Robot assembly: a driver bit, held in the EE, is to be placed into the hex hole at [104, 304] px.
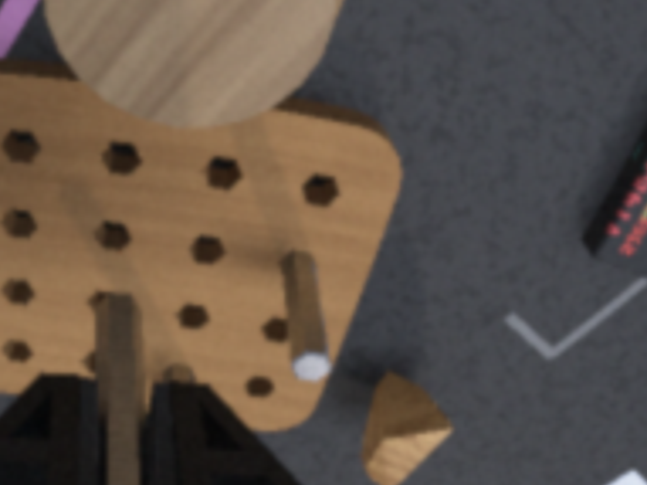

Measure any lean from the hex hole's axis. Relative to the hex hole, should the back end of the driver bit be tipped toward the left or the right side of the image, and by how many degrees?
Toward the left side, 6.4 degrees
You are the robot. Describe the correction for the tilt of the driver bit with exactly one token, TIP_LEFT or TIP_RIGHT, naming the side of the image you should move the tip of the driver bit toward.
TIP_RIGHT
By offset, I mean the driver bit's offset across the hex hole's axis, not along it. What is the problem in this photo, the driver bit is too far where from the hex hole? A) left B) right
B
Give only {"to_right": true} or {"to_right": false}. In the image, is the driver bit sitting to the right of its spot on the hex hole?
{"to_right": true}
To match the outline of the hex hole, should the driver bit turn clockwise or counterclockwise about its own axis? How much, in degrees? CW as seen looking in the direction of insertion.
Hard to tell from this view: probably between 14.0 degrees clockwise and 16.0 degrees counterclockwise. A closer look or another angle would help.
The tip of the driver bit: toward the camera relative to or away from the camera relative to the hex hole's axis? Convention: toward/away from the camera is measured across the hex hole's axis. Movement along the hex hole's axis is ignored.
toward
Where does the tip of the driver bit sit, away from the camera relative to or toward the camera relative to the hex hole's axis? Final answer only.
toward
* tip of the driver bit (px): (118, 306)
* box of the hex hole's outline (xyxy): [87, 291, 121, 317]
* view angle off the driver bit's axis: 41.0 degrees
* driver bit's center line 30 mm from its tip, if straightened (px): (92, 471)
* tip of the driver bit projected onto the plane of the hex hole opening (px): (134, 204)
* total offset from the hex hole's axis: 23.4 mm
